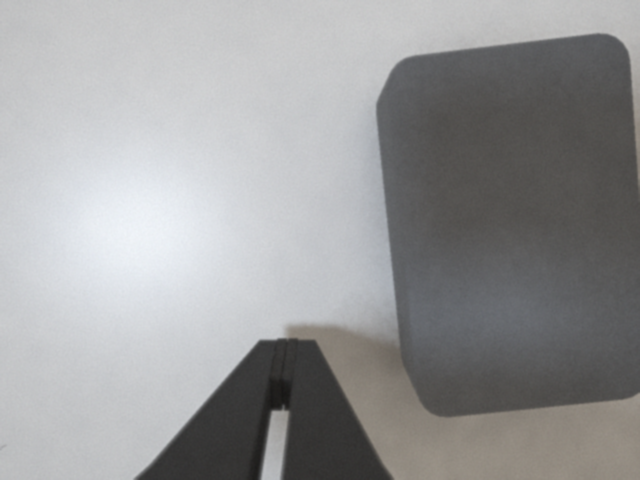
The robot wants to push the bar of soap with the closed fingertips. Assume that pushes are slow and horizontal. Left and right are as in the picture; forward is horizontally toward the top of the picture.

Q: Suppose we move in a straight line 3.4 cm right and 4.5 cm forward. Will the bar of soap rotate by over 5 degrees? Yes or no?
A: Yes

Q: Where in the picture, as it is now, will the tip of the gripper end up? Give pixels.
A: [429, 166]

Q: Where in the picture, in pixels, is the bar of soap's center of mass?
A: [501, 228]

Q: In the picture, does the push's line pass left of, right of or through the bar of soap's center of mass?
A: Left of it

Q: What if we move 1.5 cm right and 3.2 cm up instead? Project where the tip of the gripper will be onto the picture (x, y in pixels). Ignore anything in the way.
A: [358, 407]
